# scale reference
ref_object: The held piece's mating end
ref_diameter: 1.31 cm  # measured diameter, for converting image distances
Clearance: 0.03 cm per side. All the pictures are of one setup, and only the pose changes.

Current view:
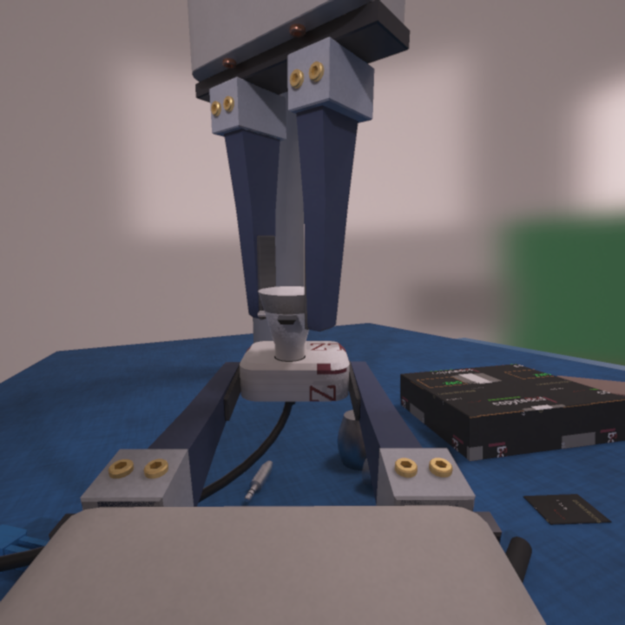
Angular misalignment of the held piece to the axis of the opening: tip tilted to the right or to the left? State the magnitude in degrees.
0 deg
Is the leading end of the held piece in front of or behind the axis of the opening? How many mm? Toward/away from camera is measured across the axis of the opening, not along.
0.0 mm
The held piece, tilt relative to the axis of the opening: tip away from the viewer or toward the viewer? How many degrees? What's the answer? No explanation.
0 deg
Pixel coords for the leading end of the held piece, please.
(289, 356)
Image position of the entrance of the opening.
(289, 356)
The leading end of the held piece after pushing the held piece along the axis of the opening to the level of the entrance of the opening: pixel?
(289, 356)
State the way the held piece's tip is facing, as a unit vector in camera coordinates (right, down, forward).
[0.00, 0.98, 0.21]

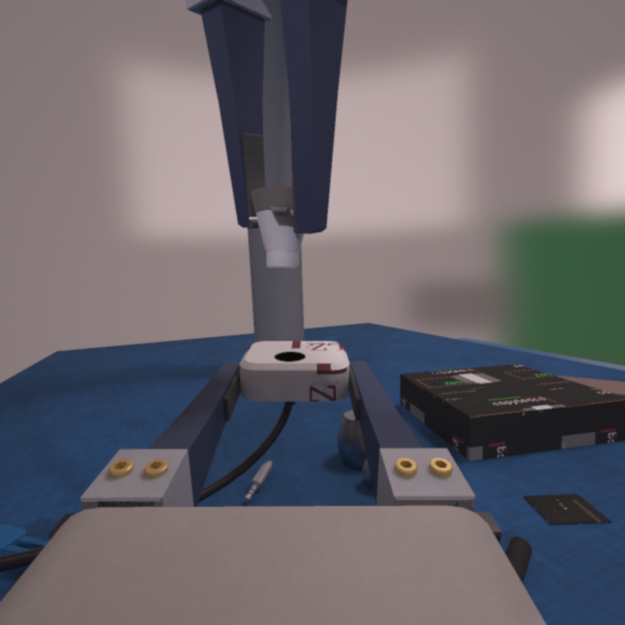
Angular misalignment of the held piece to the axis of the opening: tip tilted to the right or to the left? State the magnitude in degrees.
Left, 1 deg
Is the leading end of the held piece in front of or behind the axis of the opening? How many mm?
In front, 1.5 mm
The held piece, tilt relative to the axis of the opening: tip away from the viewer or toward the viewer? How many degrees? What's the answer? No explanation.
Toward, 8 deg
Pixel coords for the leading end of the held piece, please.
(282, 267)
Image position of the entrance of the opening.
(289, 356)
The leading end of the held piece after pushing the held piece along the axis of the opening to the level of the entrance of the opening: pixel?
(283, 357)
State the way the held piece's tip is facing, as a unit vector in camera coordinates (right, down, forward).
[-0.01, 1.00, 0.07]
